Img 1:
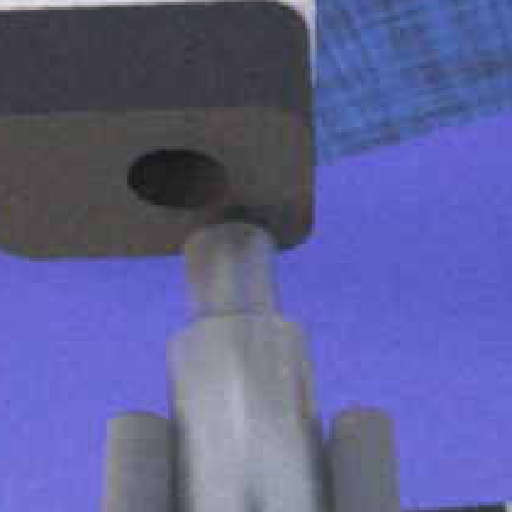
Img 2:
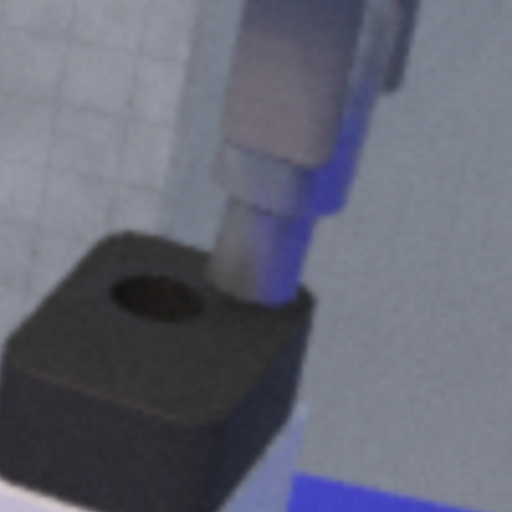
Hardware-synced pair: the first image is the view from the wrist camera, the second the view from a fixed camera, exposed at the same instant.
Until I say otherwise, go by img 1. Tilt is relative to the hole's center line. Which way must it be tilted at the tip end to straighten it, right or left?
right
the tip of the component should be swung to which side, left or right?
right
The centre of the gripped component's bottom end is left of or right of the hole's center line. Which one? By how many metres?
Right, 0.006 m
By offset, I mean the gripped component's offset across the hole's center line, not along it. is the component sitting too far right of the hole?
yes
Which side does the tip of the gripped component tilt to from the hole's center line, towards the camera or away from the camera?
Towards
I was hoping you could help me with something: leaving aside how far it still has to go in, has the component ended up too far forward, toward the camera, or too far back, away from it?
back
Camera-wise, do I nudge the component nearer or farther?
nearer
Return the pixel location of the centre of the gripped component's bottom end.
(228, 235)
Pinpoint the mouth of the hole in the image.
(177, 180)
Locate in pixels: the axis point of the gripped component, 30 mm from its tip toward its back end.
(251, 488)
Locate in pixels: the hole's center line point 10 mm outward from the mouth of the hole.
(174, 258)
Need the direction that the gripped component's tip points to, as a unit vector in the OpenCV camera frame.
[-0.09, -0.89, 0.45]
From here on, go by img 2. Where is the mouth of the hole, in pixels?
(157, 298)
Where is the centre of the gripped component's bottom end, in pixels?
(247, 294)
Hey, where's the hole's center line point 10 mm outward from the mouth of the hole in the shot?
(171, 222)
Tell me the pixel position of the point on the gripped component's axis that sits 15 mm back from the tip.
(280, 177)
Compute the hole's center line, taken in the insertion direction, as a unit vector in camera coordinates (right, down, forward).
[-0.09, 0.84, 0.54]
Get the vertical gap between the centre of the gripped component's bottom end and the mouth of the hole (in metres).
0.001 m
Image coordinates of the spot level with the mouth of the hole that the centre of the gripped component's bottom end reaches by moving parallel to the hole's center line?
(245, 305)
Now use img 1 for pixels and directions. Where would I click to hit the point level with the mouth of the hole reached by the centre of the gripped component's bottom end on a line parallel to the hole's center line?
(228, 224)
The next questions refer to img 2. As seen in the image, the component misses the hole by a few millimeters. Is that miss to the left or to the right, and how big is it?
To the right, 10 mm
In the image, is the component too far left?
No
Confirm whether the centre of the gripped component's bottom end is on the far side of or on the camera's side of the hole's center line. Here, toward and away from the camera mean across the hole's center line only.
Far side
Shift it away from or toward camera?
Toward
